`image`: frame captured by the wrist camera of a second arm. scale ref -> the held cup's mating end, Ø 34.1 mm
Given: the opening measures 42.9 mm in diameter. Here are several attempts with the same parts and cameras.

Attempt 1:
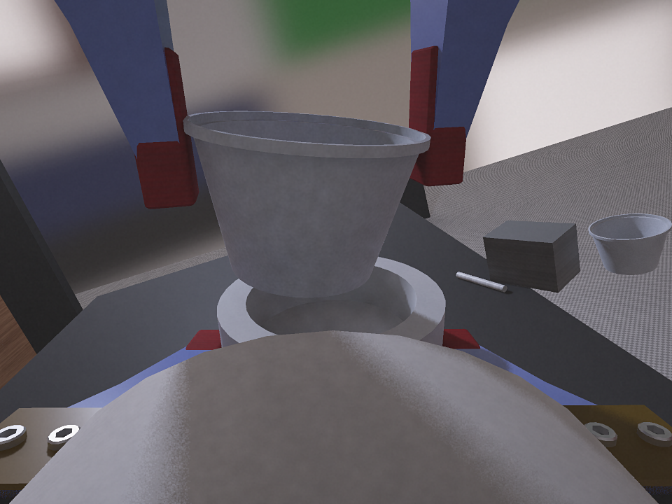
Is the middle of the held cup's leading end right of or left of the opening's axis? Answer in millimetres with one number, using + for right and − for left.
-7
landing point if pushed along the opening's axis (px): x=304, y=295
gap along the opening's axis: 9 mm

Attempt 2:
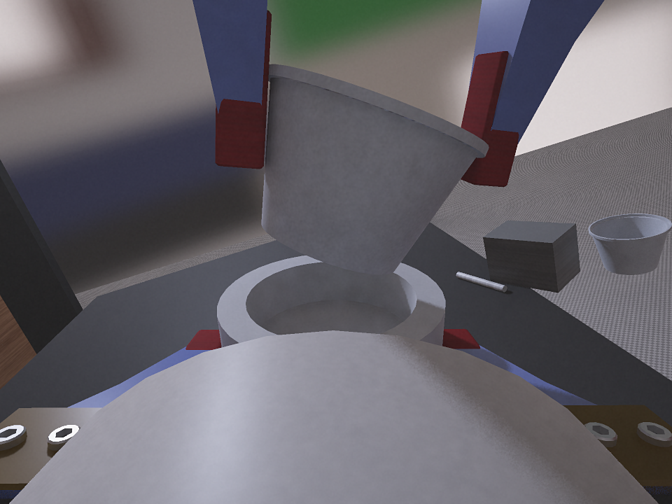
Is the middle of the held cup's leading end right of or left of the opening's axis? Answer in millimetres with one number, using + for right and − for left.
0
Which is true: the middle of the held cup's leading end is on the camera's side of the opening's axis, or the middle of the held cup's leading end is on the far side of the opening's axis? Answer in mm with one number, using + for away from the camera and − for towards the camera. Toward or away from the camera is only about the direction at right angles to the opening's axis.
1
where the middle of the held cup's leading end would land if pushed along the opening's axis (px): x=331, y=293
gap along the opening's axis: 13 mm

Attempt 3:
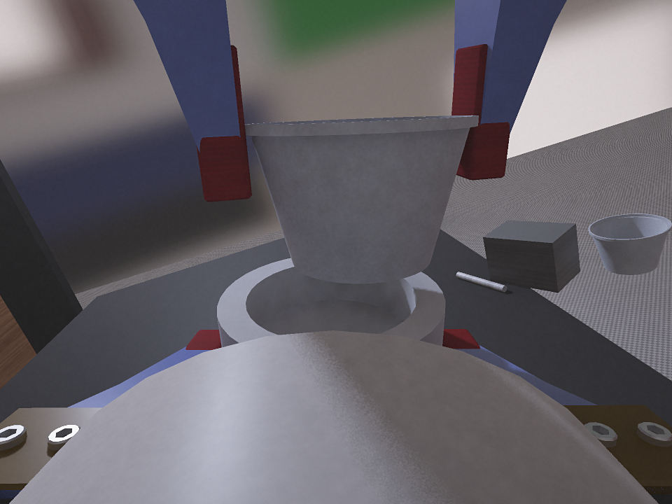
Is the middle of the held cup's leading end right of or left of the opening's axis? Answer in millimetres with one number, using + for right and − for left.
8
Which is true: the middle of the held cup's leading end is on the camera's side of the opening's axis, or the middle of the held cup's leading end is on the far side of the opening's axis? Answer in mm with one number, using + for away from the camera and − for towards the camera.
2
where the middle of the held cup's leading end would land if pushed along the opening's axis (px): x=361, y=290
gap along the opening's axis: 9 mm

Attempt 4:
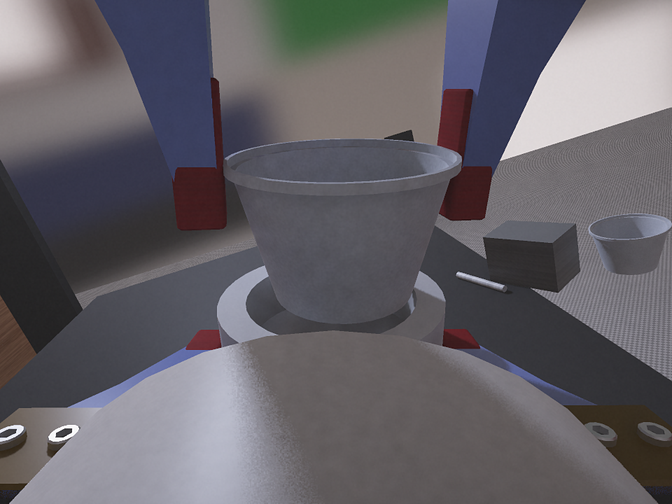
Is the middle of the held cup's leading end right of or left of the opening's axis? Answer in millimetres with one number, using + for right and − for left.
3
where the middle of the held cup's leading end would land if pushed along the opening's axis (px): x=343, y=293
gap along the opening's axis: 2 mm

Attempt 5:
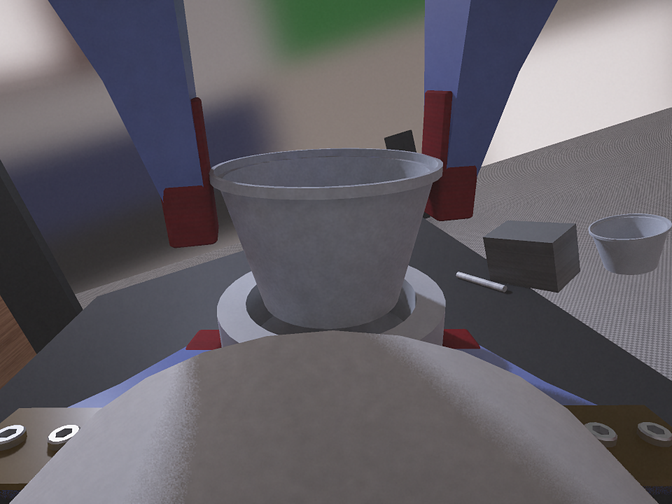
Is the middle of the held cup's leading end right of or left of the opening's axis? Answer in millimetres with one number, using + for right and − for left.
0
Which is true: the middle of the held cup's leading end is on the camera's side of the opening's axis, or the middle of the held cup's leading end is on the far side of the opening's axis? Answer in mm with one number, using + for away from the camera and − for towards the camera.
0
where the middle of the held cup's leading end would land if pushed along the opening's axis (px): x=331, y=293
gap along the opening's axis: 0 mm

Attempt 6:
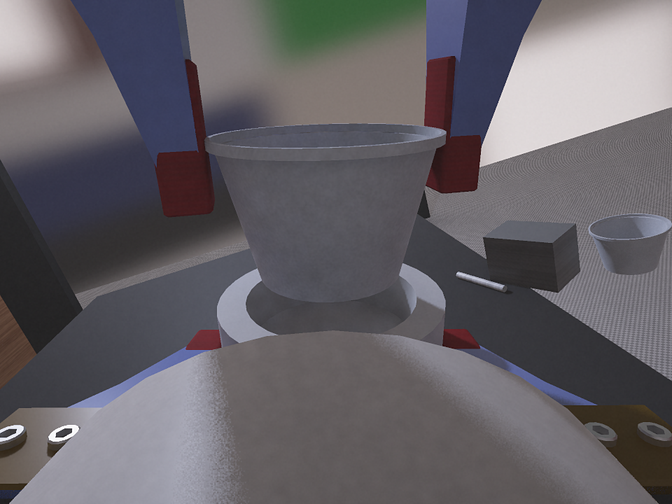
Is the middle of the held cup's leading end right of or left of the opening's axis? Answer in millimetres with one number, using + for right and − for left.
0
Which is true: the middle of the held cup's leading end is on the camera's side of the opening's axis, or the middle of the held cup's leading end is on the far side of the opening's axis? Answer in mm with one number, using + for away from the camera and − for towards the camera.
0
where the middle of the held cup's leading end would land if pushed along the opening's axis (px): x=331, y=294
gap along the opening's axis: 7 mm

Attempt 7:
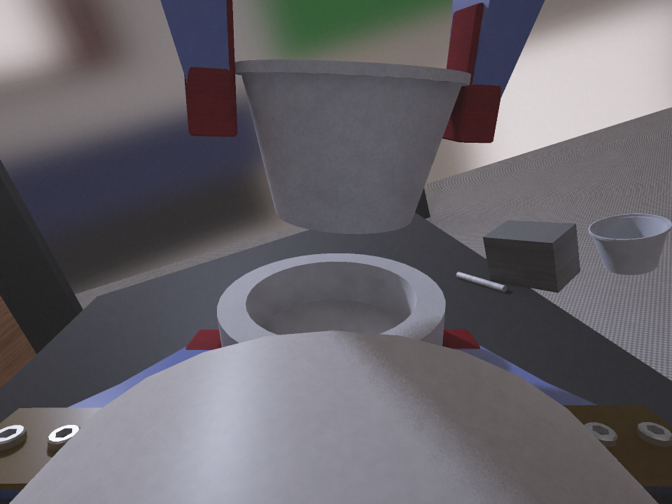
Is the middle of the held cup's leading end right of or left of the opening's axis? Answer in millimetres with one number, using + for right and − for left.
4
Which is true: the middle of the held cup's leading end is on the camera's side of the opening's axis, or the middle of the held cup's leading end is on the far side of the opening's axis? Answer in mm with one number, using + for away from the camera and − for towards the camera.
7
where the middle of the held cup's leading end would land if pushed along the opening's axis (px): x=345, y=282
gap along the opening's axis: 20 mm

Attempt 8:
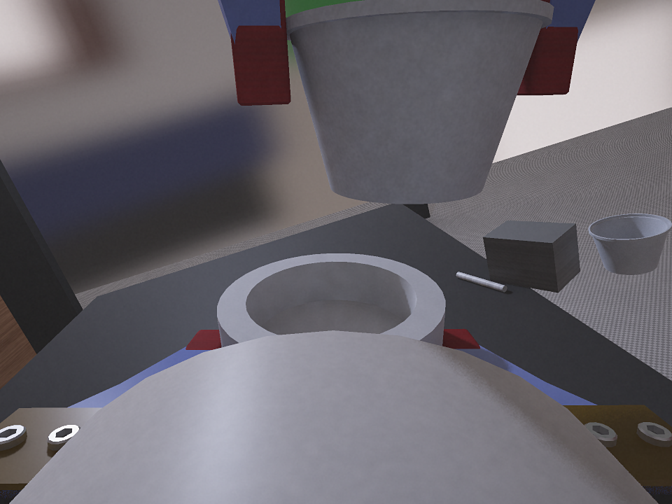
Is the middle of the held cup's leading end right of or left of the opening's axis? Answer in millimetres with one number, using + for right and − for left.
18
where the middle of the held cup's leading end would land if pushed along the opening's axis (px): x=400, y=293
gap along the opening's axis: 28 mm
